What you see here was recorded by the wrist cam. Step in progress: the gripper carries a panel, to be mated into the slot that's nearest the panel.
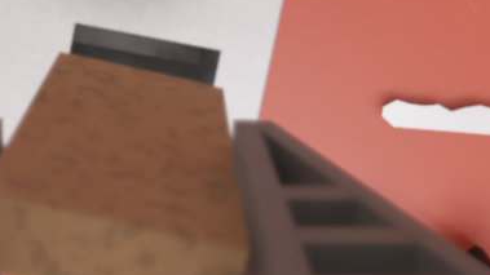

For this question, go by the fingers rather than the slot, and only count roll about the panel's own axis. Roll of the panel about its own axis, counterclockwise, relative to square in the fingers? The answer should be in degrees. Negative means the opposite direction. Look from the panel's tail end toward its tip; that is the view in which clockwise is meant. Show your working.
Across its tip, its midline runs from (54, 75) to (217, 111)
Square in the fingers, that would run from (52, 91) to (219, 94)
So it's rolled about 12° clockwise
So: -12
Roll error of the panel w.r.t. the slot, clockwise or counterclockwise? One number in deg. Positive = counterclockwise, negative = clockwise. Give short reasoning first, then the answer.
Across its tip, its midline runs from (54, 75) to (217, 111)
Matched to the slot, that would run from (54, 76) to (218, 110)
So it's rolled about 1° clockwise
So: -1
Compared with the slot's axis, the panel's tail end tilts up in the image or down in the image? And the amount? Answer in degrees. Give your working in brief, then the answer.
Tip at (136, 93)
50 mm back along its center line: (113, 214)
If it were straight, that would be at (159, 210)
The difference has a component of 4.0 px down in the image
At about 10.47 px/mm, that's 4.0 / 10.47 = 0.4 mm
Its tail end leans asin(0.4 / 50) = 0° that way
So: 0°
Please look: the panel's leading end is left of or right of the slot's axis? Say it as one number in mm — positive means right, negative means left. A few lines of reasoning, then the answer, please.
Tip at (136, 93), slot at (144, 58)
Gap along the axis ≈ 20.5 mm
Pushed straight in, it lands at (130, 64)
Its miss has a component of 13.7 px left
Scale that way ≈ 6.47 px/mm
Offset = 13.7 / 6.47 = 2.1 mm
So: -2.1
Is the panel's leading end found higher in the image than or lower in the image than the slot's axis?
lower
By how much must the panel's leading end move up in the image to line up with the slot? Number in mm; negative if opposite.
0.9
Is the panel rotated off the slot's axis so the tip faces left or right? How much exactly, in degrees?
5° right
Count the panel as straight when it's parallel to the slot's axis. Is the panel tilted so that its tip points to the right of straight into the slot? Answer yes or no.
yes
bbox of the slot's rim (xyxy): [65, 22, 221, 95]
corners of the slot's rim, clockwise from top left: (74, 22), (221, 50), (212, 95), (65, 67)
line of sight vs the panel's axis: 13°
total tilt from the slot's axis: 5°
